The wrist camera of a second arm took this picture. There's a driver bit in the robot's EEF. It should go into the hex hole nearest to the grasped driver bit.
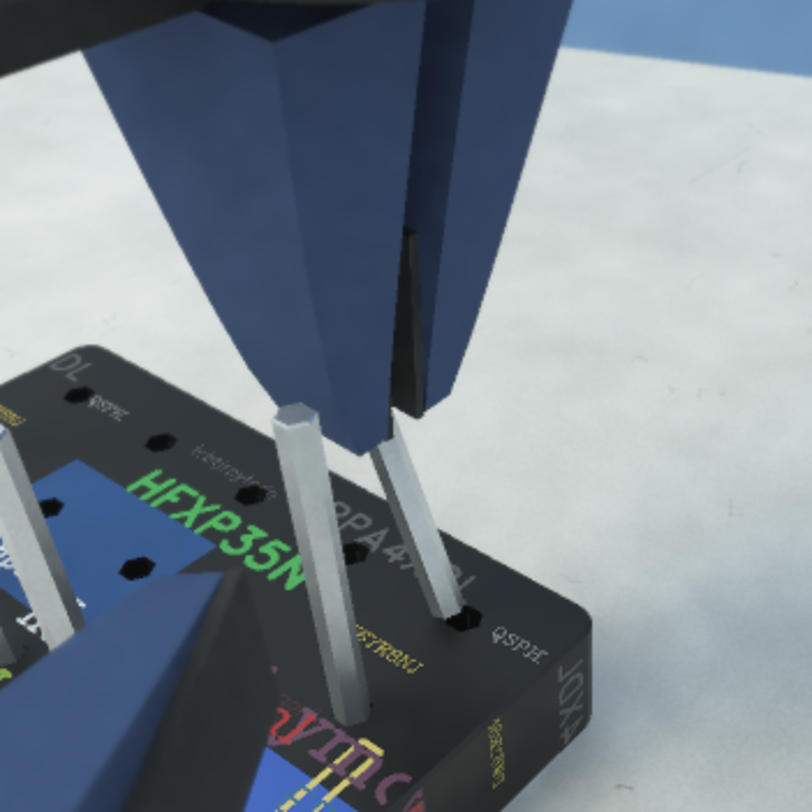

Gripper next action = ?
Tilt the driver bit's rear end 13° right and 13° closer to the camera, pivoting on its bottom. Shift the driver bit 2.3 mm right. Then push it straight in.
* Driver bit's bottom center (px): (449, 610)
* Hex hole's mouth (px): (464, 618)
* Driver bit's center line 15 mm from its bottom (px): (418, 531)
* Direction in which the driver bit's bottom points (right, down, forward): [0.25, 0.82, 0.51]
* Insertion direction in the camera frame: [0.00, 0.73, 0.69]
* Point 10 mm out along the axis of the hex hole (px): (459, 572)
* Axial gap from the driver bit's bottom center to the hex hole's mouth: 1.7 mm
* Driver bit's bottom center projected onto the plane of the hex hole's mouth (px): (450, 618)
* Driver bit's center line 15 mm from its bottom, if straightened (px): (441, 539)
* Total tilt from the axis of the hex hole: 18°
